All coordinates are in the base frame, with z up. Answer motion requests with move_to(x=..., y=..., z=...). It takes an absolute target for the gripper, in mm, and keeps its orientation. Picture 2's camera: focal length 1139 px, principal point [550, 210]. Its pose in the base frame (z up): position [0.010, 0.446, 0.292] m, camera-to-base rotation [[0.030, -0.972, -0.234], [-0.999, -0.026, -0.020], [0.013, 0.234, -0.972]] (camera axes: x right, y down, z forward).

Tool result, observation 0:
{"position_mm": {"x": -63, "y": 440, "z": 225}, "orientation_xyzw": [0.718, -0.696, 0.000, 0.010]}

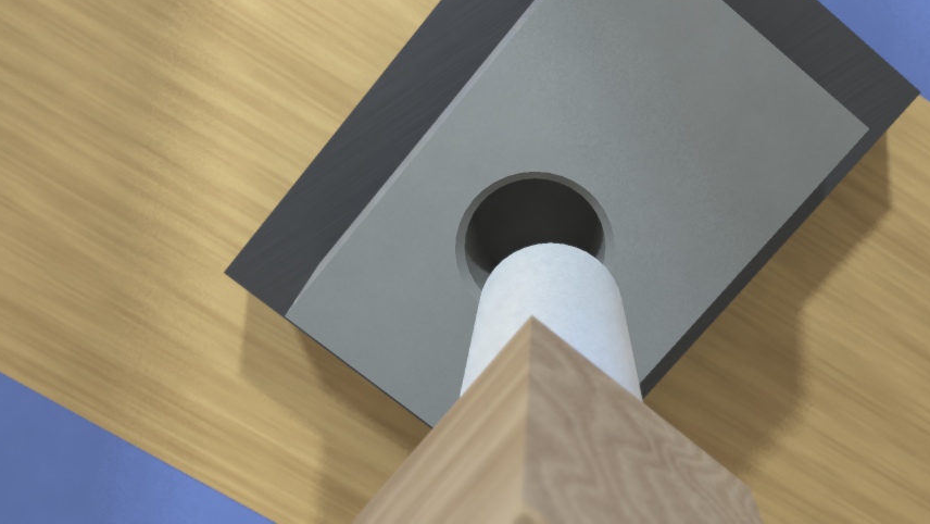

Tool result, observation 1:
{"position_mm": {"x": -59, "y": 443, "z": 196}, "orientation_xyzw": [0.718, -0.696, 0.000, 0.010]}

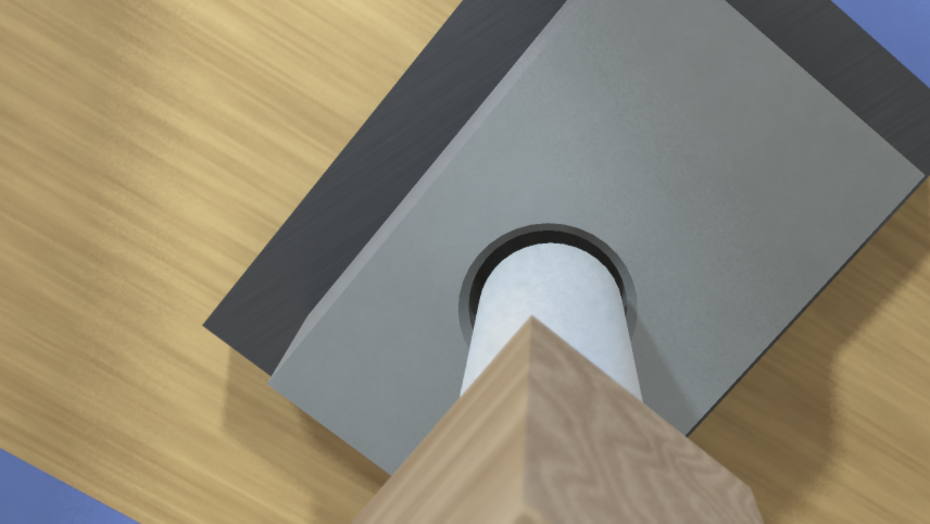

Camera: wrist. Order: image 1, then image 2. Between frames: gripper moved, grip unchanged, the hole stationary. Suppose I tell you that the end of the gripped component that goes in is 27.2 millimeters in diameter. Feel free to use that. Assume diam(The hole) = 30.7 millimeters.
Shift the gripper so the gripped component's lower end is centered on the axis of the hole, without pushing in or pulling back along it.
move_to(x=-60, y=443, z=196)

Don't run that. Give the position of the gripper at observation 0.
{"x": -63, "y": 440, "z": 225}
